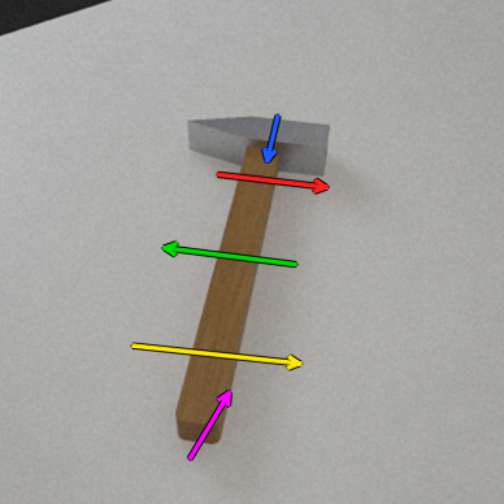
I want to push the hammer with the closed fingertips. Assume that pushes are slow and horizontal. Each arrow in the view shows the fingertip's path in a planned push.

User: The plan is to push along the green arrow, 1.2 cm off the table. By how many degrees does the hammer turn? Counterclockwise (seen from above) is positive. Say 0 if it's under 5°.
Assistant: -33
